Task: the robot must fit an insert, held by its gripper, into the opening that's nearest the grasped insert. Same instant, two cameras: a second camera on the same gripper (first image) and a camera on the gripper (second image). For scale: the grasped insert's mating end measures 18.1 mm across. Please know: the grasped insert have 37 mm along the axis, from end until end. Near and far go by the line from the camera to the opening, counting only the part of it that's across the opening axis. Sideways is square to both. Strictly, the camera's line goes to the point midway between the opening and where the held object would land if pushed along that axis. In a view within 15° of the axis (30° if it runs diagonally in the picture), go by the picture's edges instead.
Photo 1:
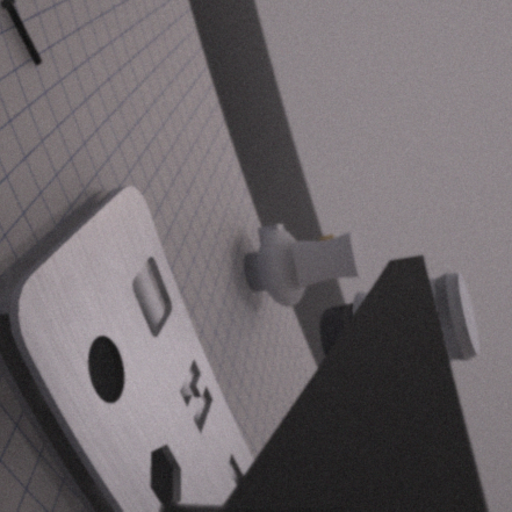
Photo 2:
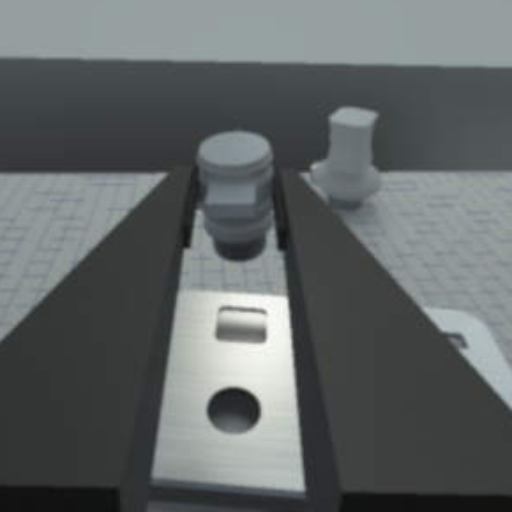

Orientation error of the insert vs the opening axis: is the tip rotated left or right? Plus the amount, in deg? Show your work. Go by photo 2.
Tip at [240, 244]
30 mm back along its center line: [235, 166]
If it were straight, that would be at [243, 161]
The difference has a component of 8.1 px left
At about 3.18 px/mm, that's 8.1 / 3.18 = 2.5 mm
Its rear end leans asin(2.5 / 30) = 5° that way, so its tip points right
Answer: Right, 5°
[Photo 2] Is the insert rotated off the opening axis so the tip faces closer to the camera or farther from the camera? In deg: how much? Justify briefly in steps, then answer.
If it were straight, the insert would be seen about 57° from end-on
It's seen about 51° from end-on
Its rear end leans 57 - 51 = 6° closer to the camera, so its tip points farther from the camera
Answer: Farther, 6°
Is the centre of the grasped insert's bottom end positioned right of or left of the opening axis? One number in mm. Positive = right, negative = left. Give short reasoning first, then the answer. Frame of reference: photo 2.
Tip at [240, 244], opening at [234, 409]
Gap along the axis ≈ 69.0 mm
Pushed straight in, it lands at [232, 409]
Its miss has a component of 1.4 px left
Scale that way ≈ 2.71 px/mm
Offset = 1.4 / 2.71 = 0.5 mm
Answer: -0.5
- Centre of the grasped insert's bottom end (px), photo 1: [332, 341]
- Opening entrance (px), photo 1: [107, 369]
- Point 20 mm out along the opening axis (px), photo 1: [165, 364]
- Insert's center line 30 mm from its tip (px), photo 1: [443, 319]
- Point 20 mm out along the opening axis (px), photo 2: [236, 365]
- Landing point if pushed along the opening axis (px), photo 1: [106, 367]
